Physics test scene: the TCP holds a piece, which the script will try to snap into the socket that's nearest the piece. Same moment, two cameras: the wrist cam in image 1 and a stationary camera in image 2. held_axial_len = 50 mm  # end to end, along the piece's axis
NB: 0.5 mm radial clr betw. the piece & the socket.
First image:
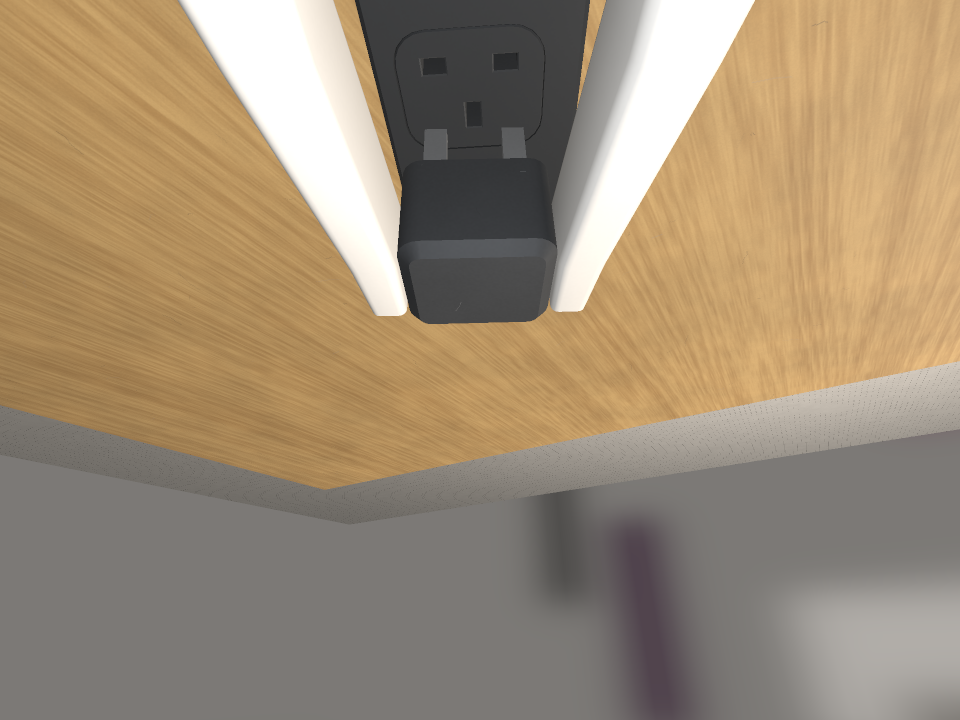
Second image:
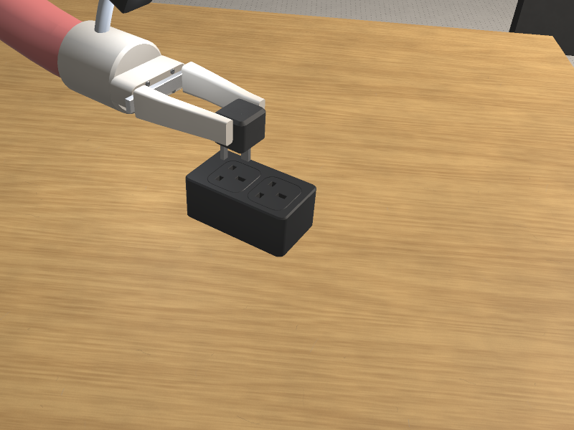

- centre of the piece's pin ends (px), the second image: [239, 156]
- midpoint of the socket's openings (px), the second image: [234, 176]
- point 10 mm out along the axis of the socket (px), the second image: [234, 167]
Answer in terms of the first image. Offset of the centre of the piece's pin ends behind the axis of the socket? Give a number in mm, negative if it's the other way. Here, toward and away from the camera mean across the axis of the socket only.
5.5
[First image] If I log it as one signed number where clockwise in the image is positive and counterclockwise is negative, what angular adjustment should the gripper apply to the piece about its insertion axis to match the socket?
-3°
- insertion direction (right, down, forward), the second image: [-0.06, 0.78, 0.62]
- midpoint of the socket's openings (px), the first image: [471, 93]
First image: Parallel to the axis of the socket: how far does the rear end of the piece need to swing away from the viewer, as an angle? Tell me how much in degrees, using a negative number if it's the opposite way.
0
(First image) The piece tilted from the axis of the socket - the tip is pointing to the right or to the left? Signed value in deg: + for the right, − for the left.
0
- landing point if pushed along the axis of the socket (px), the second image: [239, 177]
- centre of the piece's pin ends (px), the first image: [475, 160]
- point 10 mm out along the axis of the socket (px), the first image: [472, 114]
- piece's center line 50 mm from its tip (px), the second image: [240, 109]
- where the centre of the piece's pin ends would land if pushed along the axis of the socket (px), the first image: [473, 109]
